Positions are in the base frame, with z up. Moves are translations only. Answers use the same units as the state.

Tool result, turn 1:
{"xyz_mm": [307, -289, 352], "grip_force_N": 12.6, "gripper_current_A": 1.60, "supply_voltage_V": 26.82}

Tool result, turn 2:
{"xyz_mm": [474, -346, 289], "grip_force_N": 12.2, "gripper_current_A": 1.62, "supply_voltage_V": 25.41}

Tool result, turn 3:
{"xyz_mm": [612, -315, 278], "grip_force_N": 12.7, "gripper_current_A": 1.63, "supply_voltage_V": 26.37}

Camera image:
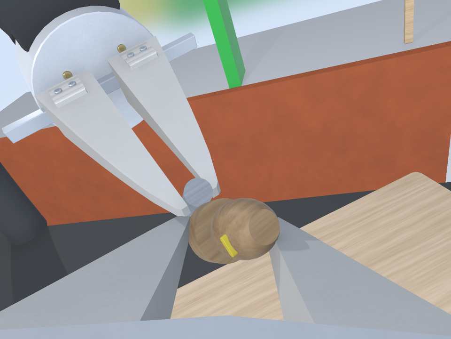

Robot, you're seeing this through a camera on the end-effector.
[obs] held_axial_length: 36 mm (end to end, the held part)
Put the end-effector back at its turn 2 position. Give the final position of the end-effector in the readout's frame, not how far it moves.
[474, -346, 289]
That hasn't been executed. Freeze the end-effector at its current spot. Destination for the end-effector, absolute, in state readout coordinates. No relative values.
[612, -315, 278]
